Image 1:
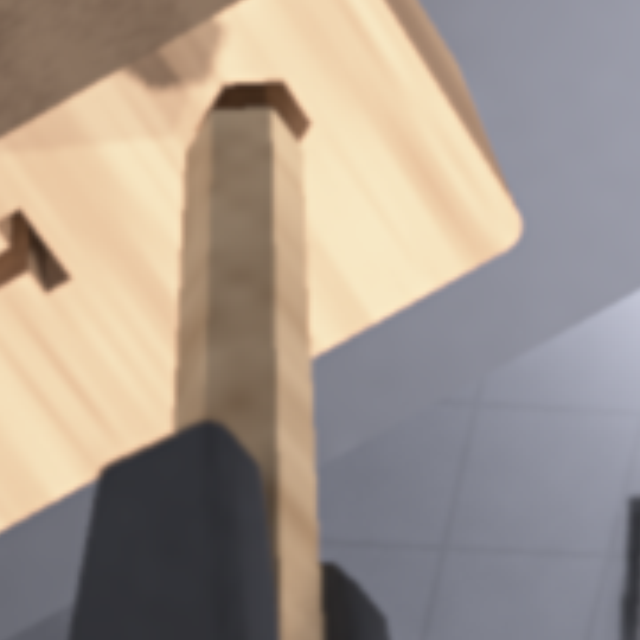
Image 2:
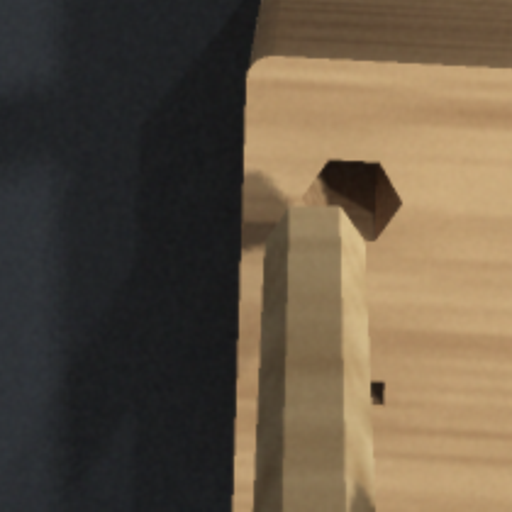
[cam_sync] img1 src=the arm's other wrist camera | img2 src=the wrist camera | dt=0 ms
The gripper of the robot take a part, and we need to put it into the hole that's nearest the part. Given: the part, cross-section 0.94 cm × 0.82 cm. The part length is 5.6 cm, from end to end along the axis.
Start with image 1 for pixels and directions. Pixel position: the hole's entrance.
[253, 126]

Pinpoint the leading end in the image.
[243, 147]

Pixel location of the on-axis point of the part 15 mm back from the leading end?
[243, 282]

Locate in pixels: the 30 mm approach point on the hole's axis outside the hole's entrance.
[301, 363]

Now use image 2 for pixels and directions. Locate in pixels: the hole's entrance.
[352, 200]

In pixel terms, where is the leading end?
[314, 238]

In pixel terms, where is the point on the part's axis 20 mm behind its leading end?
[314, 396]

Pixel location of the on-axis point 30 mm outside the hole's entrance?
[345, 388]

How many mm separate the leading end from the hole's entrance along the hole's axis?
7.5 mm

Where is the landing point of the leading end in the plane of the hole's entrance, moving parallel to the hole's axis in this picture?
[317, 198]

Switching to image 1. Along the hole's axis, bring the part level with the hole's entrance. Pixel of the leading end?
[234, 96]

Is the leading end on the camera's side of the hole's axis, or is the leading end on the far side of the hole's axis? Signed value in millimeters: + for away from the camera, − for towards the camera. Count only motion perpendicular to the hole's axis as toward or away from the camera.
-3.2

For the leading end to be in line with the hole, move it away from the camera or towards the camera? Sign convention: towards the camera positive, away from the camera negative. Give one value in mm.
-3.2

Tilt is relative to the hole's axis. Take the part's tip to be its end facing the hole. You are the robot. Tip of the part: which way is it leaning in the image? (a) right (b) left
a

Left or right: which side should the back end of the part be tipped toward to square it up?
Right

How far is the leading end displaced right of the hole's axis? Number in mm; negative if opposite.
-1.1

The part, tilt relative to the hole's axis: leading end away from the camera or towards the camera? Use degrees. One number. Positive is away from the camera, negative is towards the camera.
-5

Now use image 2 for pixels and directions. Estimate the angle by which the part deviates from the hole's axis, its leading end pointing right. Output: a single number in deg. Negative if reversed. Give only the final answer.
-3

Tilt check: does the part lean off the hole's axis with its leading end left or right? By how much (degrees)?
3 deg left
